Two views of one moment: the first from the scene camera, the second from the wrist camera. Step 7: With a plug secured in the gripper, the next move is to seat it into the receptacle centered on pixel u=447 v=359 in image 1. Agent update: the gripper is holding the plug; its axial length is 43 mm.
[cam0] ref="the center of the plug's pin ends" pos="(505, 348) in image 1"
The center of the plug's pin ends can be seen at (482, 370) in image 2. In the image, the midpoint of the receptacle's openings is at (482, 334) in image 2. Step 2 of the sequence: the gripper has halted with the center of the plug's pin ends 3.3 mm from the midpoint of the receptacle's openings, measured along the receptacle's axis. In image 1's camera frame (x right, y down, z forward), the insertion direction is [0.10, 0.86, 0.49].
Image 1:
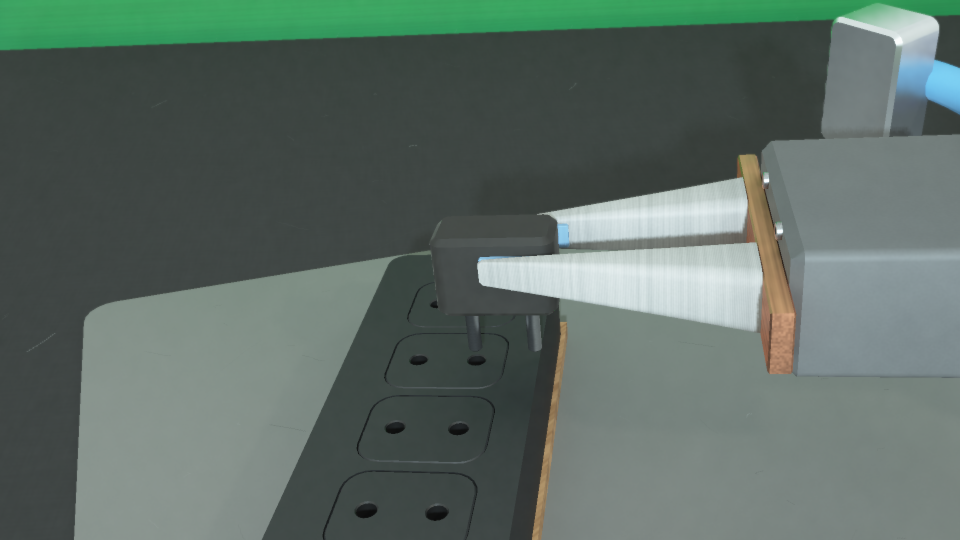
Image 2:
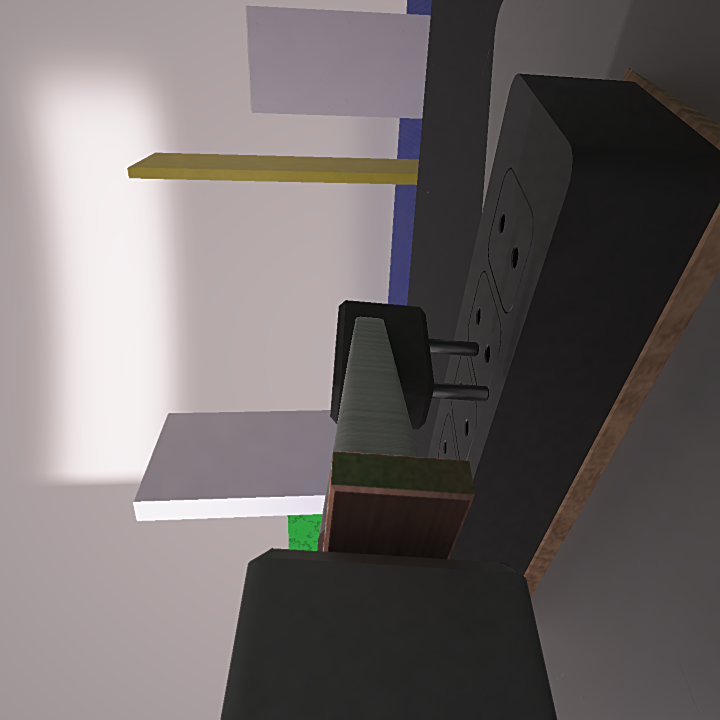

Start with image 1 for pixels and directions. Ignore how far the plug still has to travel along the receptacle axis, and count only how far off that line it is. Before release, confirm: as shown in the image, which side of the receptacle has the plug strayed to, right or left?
Right
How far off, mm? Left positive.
-19 mm
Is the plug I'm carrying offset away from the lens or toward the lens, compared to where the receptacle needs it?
It's offset toward the lens.
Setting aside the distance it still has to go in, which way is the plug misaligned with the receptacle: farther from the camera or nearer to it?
Nearer
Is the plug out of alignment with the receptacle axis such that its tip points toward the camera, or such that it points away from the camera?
Toward
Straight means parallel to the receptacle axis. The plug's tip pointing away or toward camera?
toward
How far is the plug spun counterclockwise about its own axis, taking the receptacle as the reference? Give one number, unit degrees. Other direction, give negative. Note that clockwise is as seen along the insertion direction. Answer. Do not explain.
0
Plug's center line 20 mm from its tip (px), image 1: (499, 293)
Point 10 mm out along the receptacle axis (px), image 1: (443, 333)
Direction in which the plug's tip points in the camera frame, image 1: [0.09, 0.88, 0.46]
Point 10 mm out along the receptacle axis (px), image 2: (451, 332)
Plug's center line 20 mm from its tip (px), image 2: (414, 365)
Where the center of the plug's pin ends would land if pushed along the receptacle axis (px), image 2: (493, 371)
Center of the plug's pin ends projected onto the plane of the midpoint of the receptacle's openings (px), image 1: (506, 357)
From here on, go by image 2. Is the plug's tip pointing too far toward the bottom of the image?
Yes
